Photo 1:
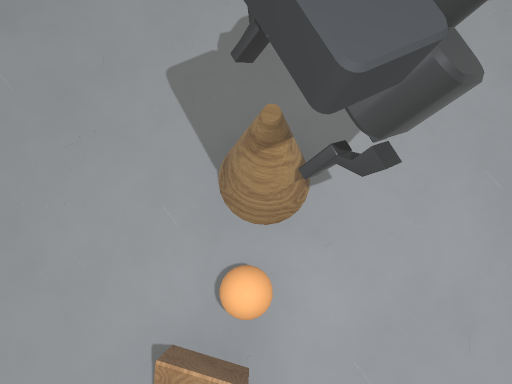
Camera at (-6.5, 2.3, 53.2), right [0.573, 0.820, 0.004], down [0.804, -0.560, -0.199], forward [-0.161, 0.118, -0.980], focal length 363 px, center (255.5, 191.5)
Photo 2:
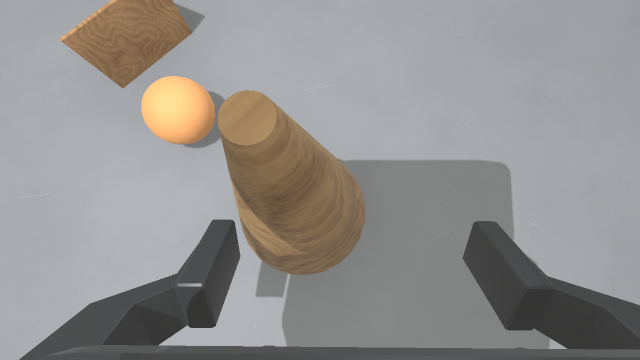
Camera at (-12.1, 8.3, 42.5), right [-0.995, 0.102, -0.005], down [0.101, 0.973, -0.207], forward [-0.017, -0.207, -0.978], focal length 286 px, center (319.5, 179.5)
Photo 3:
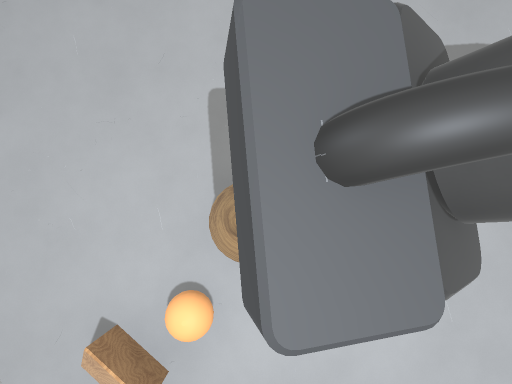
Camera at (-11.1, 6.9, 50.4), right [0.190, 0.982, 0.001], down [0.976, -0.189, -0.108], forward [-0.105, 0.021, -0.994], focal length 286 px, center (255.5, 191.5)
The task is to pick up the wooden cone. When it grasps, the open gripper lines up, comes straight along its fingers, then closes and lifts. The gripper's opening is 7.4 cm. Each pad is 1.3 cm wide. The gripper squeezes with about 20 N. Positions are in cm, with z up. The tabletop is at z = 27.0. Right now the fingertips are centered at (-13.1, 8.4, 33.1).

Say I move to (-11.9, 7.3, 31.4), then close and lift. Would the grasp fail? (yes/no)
no

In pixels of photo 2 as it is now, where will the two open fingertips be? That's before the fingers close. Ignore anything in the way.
(219, 213) and (410, 214)

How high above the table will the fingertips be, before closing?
4.4 cm
